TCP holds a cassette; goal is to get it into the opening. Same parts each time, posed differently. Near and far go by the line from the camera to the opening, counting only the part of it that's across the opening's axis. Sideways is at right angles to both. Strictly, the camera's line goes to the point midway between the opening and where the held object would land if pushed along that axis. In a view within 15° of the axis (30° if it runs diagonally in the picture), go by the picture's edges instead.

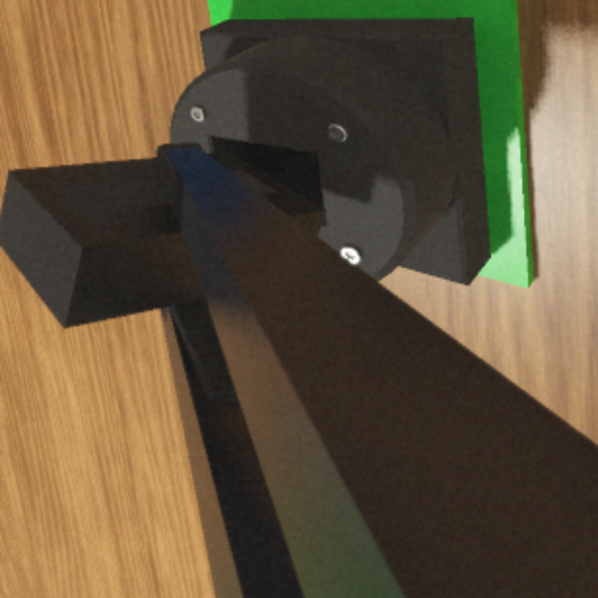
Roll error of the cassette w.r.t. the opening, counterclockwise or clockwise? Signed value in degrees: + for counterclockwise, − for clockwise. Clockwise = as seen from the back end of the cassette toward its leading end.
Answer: -15
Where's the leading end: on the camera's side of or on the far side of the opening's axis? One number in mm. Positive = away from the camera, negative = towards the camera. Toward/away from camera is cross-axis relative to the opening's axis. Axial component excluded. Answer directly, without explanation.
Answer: -6.1
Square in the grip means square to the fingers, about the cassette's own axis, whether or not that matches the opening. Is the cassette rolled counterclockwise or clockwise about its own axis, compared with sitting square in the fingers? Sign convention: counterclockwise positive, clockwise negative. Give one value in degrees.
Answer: +2

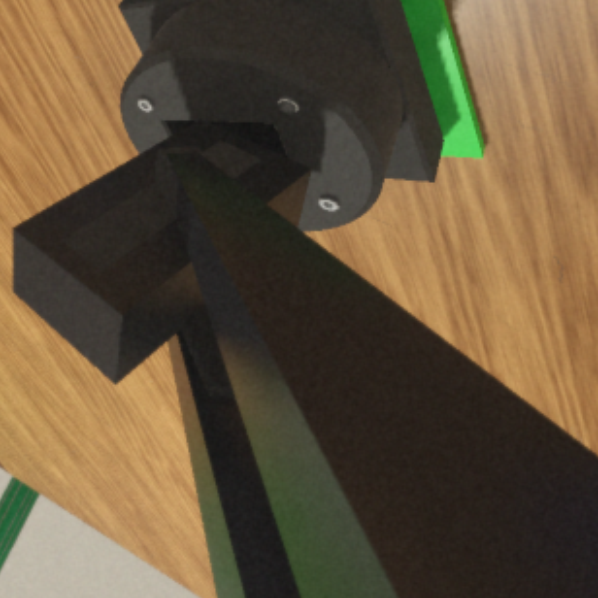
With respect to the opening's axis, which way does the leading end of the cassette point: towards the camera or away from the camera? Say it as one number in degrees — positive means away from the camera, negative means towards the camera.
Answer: +14
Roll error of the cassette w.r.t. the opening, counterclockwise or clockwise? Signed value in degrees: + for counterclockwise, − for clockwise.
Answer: -20
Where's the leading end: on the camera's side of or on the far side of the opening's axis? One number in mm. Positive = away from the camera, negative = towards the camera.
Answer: -3.8
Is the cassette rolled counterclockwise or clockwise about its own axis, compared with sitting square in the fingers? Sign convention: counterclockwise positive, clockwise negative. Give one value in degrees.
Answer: -2
